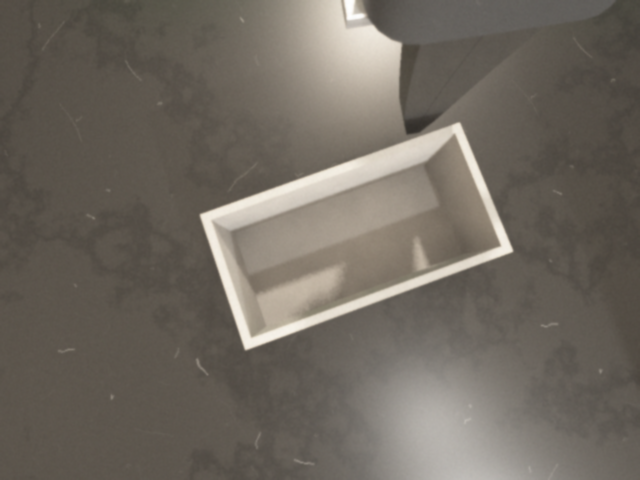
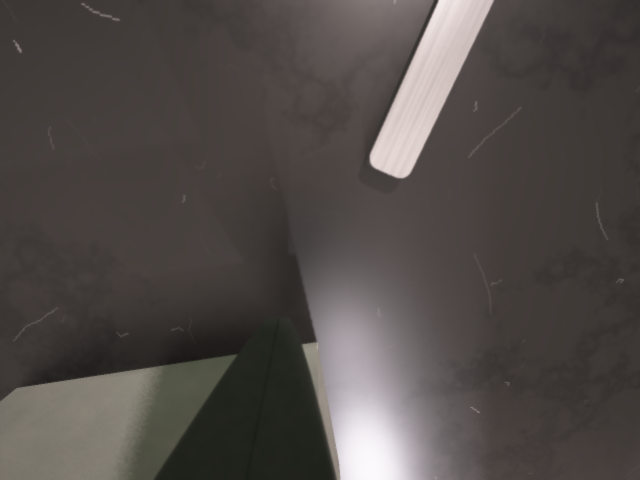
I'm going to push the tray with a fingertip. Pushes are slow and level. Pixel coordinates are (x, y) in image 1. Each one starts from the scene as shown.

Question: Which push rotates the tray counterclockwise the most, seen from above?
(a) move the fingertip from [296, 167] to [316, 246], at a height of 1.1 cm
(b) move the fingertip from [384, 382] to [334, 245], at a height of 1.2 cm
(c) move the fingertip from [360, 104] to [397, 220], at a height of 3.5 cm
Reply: (a)

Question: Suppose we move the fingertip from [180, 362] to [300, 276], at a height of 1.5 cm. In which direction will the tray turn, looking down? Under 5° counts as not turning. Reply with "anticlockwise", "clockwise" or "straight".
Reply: straight

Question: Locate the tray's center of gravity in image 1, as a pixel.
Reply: [350, 240]
